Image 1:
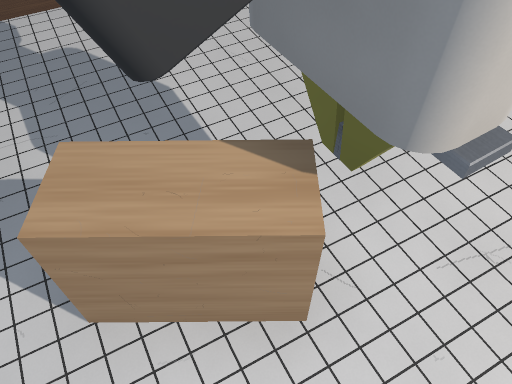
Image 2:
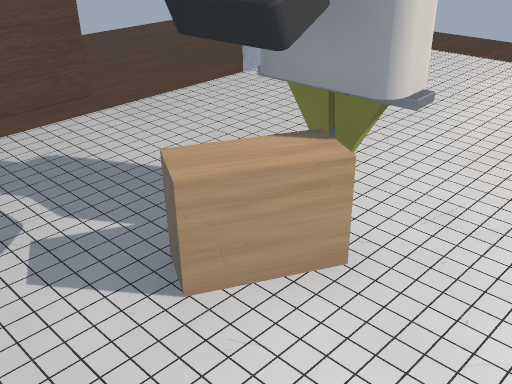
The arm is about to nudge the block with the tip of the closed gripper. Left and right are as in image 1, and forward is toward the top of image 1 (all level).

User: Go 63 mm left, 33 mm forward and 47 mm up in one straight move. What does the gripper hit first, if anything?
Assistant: Nothing
